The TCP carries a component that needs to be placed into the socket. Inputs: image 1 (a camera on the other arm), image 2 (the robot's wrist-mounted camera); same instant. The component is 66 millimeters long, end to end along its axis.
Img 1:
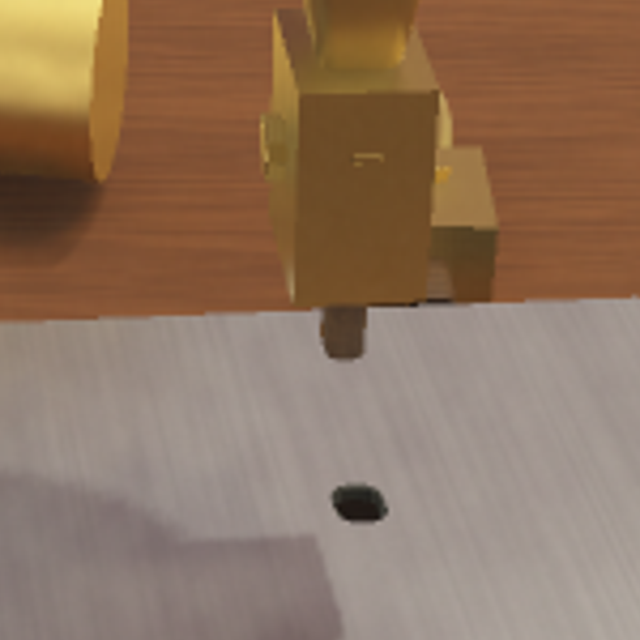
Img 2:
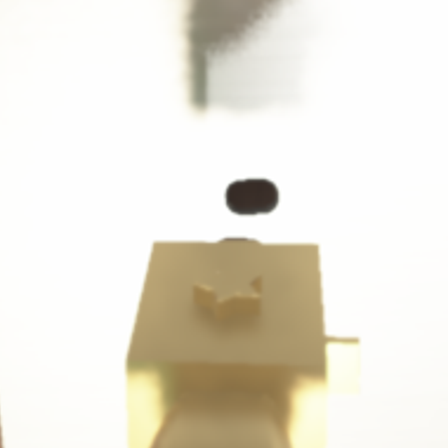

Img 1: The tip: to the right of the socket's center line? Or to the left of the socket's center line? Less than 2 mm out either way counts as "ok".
left
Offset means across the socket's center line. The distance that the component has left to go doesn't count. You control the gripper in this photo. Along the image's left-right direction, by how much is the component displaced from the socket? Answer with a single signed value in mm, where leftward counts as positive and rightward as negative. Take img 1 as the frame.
+2.9 mm
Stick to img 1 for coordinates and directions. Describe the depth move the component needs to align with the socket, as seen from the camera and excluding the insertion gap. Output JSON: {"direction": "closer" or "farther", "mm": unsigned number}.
{"direction": "farther", "mm": 2.9}
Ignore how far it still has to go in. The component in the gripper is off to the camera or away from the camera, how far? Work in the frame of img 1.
To the camera, 2.9 mm.
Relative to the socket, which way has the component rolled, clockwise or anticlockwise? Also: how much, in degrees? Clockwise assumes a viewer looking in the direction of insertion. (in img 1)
clockwise, 1.6°
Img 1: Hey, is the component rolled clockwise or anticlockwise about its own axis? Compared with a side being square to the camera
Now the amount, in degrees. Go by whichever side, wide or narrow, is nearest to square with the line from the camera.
Unclear from this view: probably between 17.0° clockwise and 17.0° anticlockwise. I'd look again from closer, or from another side.
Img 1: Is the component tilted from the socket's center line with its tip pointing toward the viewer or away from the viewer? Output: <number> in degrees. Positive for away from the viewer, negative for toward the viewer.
3.6
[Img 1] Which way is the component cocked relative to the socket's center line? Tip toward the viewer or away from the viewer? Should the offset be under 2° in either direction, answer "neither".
away
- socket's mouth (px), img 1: (359,503)
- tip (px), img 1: (342,344)
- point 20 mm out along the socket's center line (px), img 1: (369,347)
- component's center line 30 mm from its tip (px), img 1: (353,91)
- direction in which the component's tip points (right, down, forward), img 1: [-0.06, 0.79, 0.61]
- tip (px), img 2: (239,251)
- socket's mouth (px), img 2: (251,196)
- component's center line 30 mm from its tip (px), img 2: (228,399)
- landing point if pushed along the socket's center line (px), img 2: (235,174)
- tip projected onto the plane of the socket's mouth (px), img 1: (332,515)
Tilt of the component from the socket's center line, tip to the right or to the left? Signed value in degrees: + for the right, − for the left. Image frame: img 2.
3.3
